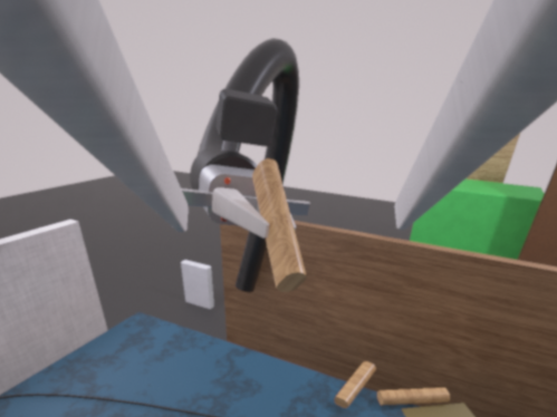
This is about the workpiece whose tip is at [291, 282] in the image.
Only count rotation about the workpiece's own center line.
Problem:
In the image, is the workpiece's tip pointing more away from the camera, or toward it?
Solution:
Toward
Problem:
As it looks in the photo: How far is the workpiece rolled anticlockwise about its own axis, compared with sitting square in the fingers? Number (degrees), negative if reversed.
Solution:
-14
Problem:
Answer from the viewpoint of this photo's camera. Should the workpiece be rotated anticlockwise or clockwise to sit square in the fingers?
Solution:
Anticlockwise
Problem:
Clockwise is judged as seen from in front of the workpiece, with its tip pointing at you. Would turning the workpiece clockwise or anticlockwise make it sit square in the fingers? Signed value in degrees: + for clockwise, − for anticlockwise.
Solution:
-14
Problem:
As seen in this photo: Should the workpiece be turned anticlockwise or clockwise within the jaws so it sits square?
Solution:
Anticlockwise
